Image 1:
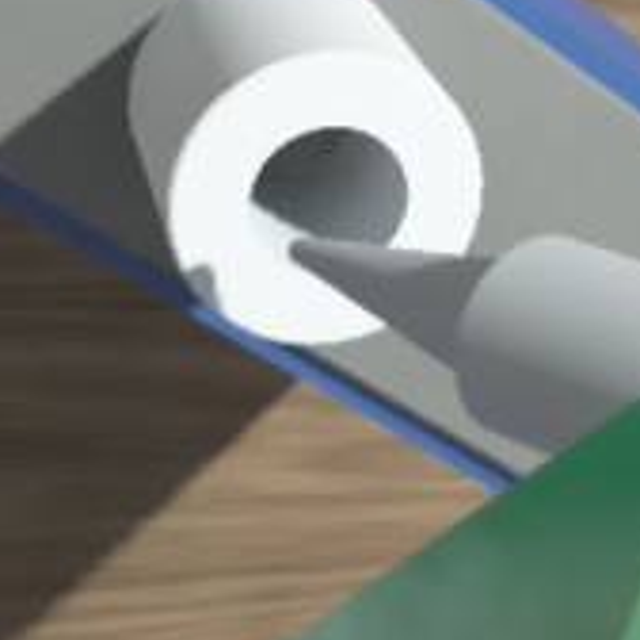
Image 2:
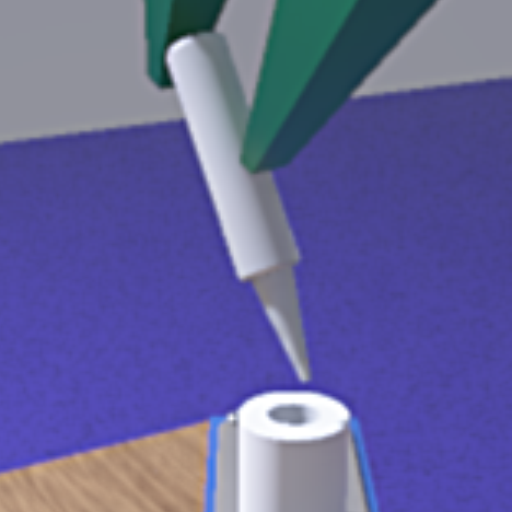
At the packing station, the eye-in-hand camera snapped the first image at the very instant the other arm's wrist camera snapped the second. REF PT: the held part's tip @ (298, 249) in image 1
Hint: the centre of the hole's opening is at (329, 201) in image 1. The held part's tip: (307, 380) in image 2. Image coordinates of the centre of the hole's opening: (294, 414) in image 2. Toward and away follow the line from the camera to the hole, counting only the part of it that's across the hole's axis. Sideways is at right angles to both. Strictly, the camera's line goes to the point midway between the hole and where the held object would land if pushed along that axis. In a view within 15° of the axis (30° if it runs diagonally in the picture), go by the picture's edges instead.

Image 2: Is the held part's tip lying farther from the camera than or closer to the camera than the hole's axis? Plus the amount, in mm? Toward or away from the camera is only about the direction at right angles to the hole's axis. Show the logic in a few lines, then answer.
Image 2: leading end at (307, 380), hole at (294, 414)
Image 1: leading end at (298, 249), hole at (329, 201)
Let g be the gap along the axis, d the offset away from image 2's camera, and s the offset to the right in image 2
s ≈ 2.8 mm
In image 2 it looks 7.8 mm out along the axis: 0.91 g + 0.42 d = 7.8
In image 1 it looks 2.1 mm out along the axis: 0.37 g + 0.86 d + 0.36 s = 2.1
Solving: g = 10.0 mm, d = -3.0 mm
=> Closer, 3.0 mm
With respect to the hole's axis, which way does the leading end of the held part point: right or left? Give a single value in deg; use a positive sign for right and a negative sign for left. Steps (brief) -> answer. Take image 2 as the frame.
Leading end at (307, 380)
50 mm back along its center line: (238, 173)
If it were straight, that would be at (310, 163)
The difference has a component of 74.6 px left
At about 4.56 px/mm, that's 74.6 / 4.56 = 16.4 mm
Its back end leans asin(16.4 / 50) = 19° that way, so its leading end points right
=> +19
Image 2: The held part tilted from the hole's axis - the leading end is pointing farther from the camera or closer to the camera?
Closer
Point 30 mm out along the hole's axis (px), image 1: (405, 339)
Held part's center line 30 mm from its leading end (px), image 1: (564, 346)
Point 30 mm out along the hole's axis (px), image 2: (295, 292)
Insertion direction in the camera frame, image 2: [0.04, 0.94, 0.33]
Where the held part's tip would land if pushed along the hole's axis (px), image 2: (306, 420)
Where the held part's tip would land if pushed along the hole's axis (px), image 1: (277, 207)
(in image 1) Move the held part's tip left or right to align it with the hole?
Right
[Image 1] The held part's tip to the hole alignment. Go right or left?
Right
